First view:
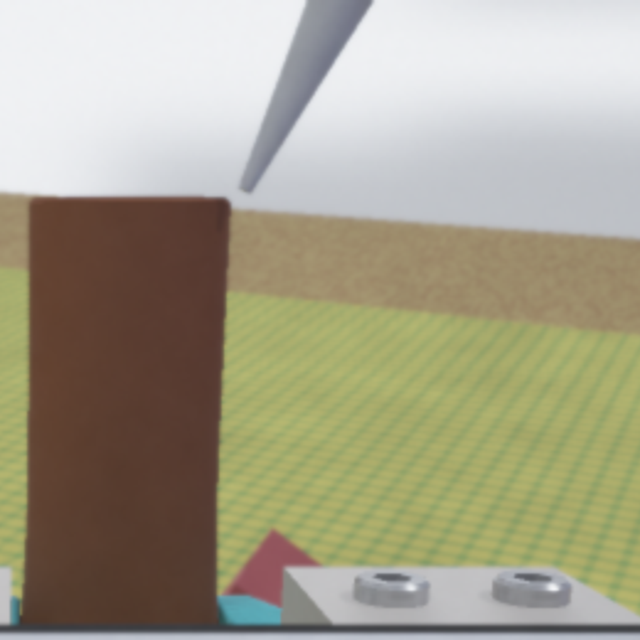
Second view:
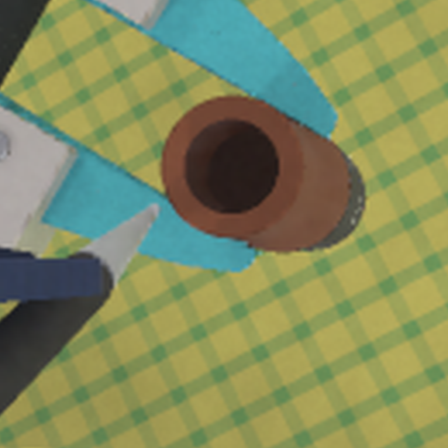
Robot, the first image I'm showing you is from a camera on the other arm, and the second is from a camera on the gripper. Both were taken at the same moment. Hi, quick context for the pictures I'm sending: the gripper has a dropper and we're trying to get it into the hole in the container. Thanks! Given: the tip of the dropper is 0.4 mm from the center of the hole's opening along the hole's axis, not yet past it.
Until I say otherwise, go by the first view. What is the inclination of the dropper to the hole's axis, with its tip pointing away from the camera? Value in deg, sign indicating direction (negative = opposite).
-5
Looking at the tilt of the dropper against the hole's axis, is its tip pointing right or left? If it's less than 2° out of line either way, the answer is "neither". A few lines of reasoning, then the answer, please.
Tip at (244, 190)
10 mm back along its center line: (313, 51)
If it were straight, that would be at (252, 35)
The difference has a component of 62.8 px right
At about 14.93 px/mm, that's 62.8 / 14.93 = 4.2 mm
Its tail end leans asin(4.2 / 10) = 25° that way, so its tip points left
Final answer: left
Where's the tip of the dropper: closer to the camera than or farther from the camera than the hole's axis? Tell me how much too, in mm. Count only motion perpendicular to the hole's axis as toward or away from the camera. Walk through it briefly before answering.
Tip at (244, 190), hole at (129, 197)
Gap along the axis ≈ 0.4 mm
Pushed straight in, it lands at (244, 196)
Its miss has a component of 0.6 px closer to the camera
Scale that way ≈ 0.16 px/mm
Offset = 0.6 / 0.16 = 3.8 mm
Final answer: 3.8 mm closer
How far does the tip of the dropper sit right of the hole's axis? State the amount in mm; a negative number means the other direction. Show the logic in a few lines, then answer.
Tip at (244, 190), hole at (129, 197)
Gap along the axis ≈ 0.4 mm
Pushed straight in, it lands at (244, 196)
Its miss has a component of 114.9 px right
Scale that way ≈ 13.99 px/mm
Offset = 114.9 / 13.99 = 8.2 mm
Final answer: +8.2
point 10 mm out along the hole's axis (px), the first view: (132, 49)
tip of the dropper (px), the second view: (155, 208)
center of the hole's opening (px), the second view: (231, 166)
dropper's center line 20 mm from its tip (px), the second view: (80, 285)
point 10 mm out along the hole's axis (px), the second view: (218, 161)
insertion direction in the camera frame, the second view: [0.25, 0.00, 0.97]
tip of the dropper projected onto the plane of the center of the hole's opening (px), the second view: (156, 208)
